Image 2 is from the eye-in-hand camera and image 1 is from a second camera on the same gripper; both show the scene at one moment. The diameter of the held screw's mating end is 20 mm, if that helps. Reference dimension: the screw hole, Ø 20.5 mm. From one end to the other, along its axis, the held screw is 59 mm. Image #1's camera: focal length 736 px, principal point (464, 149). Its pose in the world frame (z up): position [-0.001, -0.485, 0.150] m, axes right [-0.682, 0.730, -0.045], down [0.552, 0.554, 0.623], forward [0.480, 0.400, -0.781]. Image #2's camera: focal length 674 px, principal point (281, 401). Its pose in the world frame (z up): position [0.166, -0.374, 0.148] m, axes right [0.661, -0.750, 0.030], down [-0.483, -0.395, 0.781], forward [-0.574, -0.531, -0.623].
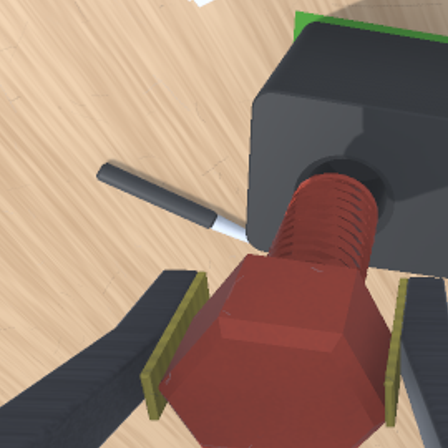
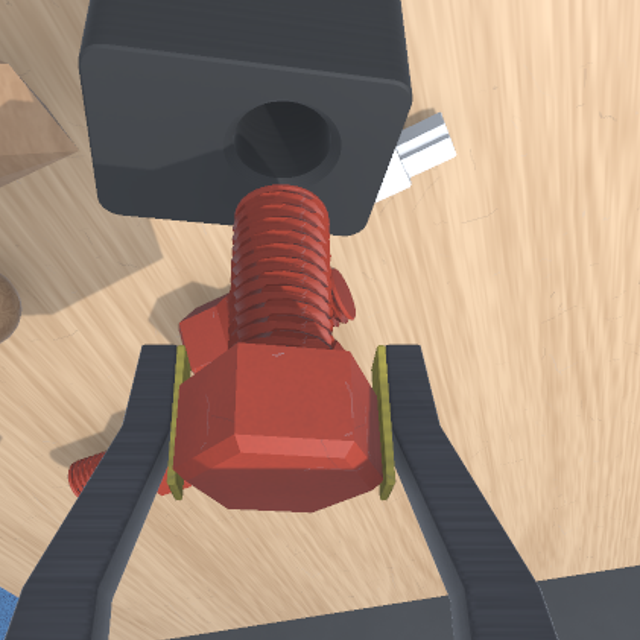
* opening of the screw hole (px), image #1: (344, 200)
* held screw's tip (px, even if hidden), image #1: (335, 209)
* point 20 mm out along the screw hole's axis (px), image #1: (330, 246)
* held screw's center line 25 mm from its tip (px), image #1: (313, 278)
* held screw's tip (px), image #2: (281, 216)
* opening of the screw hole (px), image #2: (282, 149)
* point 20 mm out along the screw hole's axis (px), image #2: (282, 224)
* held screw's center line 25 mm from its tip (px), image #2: (280, 317)
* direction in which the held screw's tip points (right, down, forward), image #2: [0.00, -0.89, 0.45]
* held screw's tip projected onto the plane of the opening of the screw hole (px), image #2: (281, 168)
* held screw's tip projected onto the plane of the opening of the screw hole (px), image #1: (344, 180)
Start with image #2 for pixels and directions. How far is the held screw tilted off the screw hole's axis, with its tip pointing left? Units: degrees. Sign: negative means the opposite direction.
0
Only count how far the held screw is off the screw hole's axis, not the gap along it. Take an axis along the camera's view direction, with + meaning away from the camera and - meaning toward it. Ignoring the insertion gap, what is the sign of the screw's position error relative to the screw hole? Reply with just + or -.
+
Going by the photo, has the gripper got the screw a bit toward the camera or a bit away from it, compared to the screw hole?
A bit away from the camera, 5.4 mm.
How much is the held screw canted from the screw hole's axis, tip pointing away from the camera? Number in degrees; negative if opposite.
+1
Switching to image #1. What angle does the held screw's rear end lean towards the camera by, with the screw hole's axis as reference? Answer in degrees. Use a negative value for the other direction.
-1
